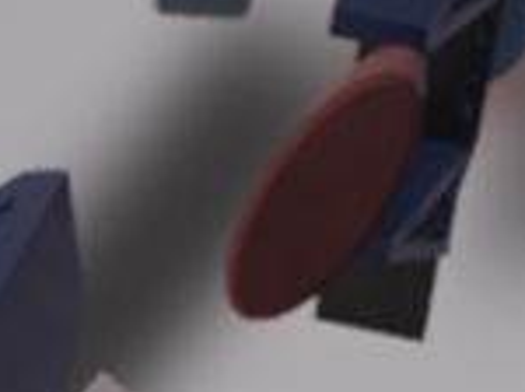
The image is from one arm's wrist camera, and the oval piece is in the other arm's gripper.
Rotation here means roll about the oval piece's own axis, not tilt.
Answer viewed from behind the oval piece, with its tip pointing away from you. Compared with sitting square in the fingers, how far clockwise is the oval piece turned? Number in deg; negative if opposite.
-25
